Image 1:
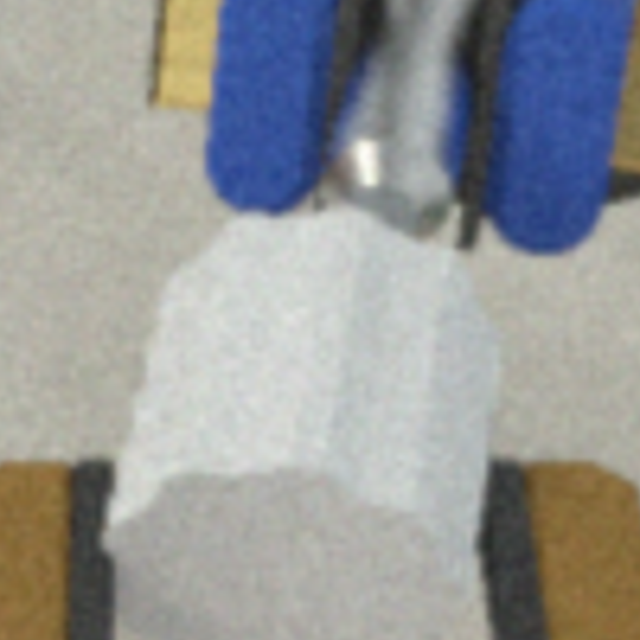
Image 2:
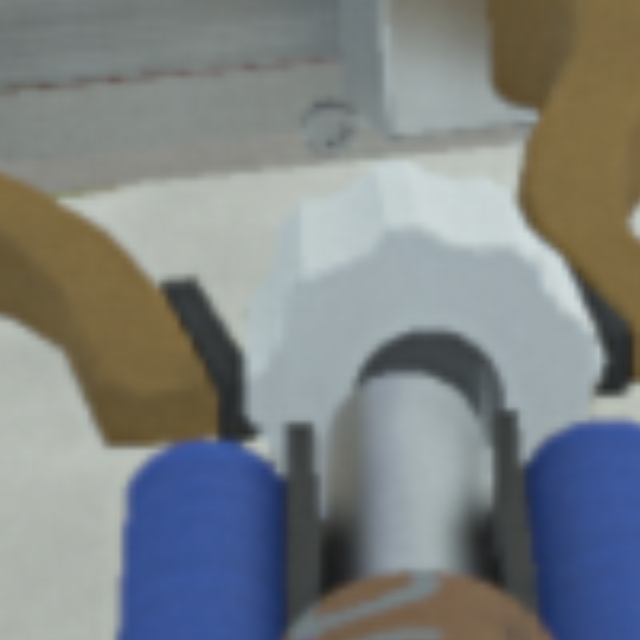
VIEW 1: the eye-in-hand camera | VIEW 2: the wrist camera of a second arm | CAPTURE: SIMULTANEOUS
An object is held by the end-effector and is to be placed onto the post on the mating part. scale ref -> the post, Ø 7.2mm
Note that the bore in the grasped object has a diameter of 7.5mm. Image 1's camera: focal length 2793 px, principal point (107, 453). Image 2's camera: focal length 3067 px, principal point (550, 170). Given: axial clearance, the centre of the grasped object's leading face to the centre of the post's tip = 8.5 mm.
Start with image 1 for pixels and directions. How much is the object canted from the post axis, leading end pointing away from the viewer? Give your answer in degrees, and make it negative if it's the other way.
-3
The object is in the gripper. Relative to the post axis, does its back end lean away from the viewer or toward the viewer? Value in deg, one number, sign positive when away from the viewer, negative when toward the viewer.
3
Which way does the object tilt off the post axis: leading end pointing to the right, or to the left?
left
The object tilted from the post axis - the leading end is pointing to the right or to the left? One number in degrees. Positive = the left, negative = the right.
2
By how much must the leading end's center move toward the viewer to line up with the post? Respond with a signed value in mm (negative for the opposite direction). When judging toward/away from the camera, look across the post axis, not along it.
1
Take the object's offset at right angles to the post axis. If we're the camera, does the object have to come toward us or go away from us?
toward us
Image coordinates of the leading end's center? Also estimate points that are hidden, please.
(331, 329)
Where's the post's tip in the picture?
(382, 213)
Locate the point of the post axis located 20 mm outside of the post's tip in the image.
(321, 468)
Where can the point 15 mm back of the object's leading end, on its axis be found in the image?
(290, 544)
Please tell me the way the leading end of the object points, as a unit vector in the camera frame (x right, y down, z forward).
[0.19, -0.73, 0.66]
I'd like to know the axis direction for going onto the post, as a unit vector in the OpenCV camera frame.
[0.22, -0.68, 0.70]
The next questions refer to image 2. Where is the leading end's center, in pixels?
(428, 403)
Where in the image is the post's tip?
(403, 437)
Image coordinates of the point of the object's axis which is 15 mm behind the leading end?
(413, 332)
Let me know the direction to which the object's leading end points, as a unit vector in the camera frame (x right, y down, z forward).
[0.09, 0.18, -0.98]
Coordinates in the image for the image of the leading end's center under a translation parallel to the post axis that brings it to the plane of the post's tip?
(432, 459)
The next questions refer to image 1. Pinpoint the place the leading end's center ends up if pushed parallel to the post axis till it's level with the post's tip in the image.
(356, 226)
